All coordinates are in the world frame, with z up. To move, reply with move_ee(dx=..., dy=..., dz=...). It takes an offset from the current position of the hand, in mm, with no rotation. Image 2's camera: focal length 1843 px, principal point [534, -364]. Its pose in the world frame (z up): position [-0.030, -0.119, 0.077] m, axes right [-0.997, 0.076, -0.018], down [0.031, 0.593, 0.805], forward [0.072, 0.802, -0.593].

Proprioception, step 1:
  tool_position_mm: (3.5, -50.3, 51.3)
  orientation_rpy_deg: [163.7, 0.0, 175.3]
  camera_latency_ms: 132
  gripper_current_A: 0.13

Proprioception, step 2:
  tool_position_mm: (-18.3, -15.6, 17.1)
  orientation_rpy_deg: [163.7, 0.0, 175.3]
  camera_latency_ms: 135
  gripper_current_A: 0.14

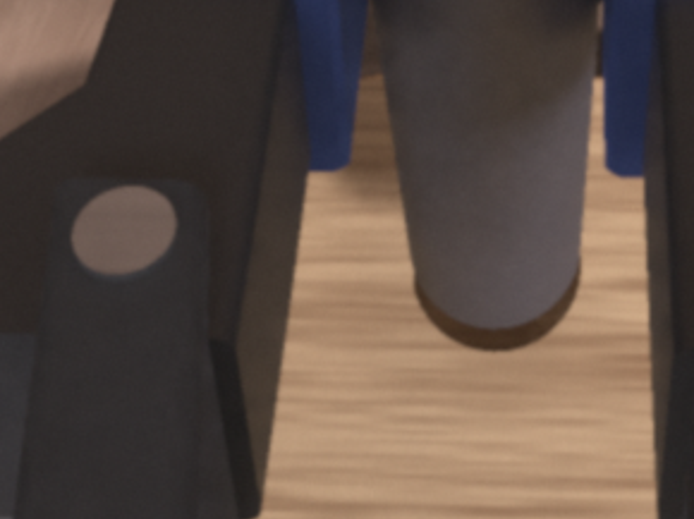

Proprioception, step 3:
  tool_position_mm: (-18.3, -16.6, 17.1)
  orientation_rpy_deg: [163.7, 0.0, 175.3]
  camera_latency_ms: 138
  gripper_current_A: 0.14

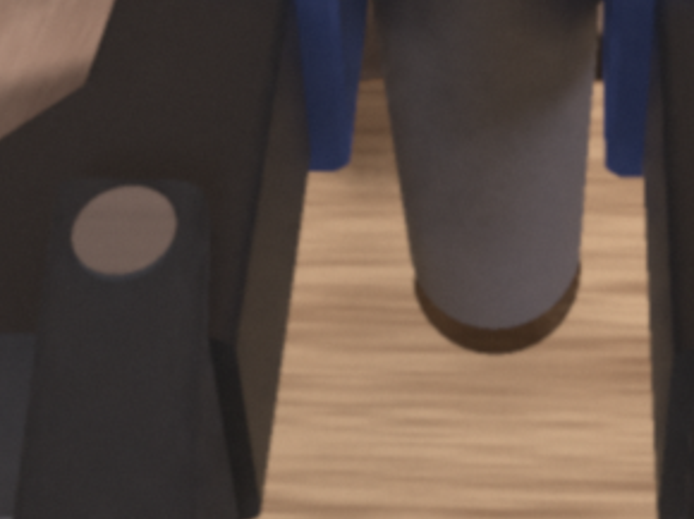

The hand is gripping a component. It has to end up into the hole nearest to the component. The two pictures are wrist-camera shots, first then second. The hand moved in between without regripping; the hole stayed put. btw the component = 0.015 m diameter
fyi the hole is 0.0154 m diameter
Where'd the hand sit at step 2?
(-18.3, -15.6, 17.1)
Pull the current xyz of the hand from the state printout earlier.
(-18.3, -16.6, 17.1)
